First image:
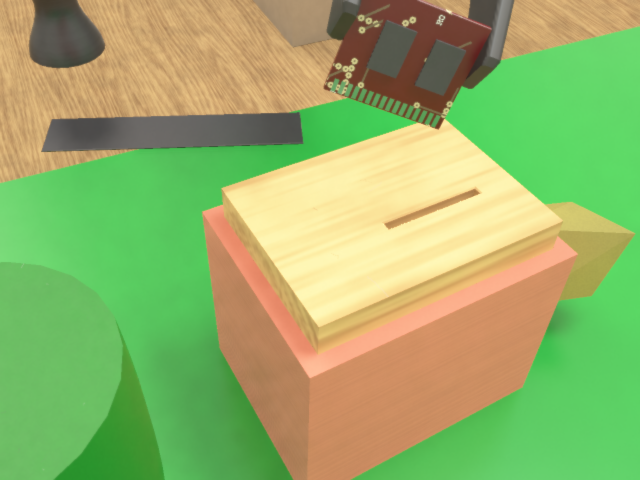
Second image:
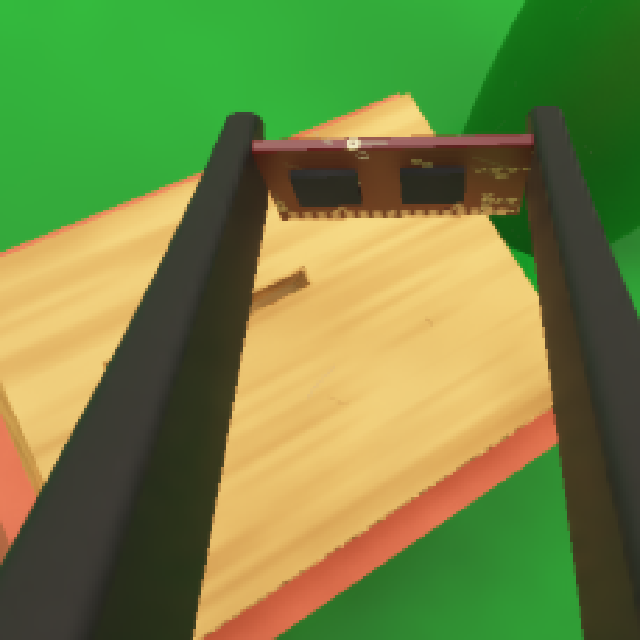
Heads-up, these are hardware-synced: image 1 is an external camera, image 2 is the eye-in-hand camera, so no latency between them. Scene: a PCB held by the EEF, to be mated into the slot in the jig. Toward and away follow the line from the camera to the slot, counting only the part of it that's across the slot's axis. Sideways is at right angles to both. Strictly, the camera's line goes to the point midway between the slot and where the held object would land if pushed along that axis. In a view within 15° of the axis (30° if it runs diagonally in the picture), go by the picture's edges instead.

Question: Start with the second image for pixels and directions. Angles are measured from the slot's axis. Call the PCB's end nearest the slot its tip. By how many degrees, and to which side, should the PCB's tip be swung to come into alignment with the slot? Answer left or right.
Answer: 12 degrees, left
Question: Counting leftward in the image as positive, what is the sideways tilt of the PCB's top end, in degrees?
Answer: 12°
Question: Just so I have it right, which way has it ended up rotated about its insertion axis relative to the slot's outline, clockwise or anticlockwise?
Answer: Clockwise
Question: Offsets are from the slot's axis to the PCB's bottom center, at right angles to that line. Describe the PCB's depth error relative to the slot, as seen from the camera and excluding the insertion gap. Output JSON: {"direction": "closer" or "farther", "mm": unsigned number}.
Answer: {"direction": "farther", "mm": 12.4}
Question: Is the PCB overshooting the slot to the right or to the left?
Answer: right
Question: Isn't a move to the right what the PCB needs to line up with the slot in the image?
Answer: No
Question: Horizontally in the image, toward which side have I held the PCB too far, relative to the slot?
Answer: The right.
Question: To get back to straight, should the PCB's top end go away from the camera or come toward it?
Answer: Away
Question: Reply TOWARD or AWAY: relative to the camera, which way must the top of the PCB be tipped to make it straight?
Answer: AWAY
